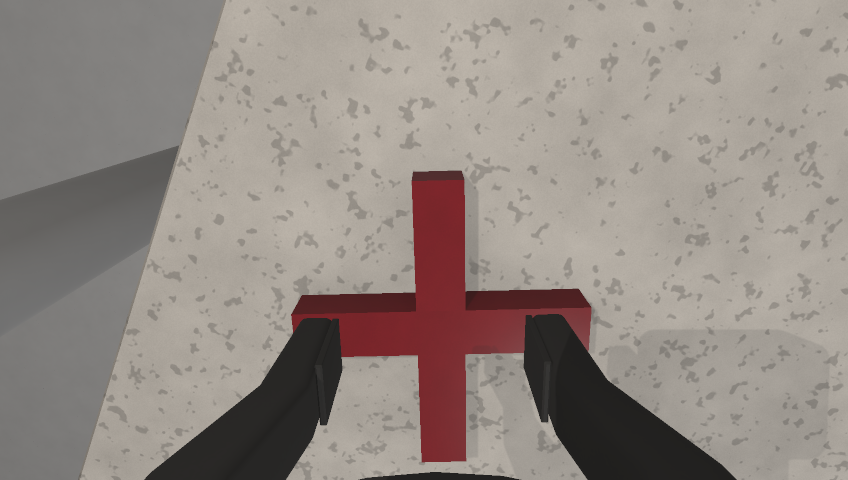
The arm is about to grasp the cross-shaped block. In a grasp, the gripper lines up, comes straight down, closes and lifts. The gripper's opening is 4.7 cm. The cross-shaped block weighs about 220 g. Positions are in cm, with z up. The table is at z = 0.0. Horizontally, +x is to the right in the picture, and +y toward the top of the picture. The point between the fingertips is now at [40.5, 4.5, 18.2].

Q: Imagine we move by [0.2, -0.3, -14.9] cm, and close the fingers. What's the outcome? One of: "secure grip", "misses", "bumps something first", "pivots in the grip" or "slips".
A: misses
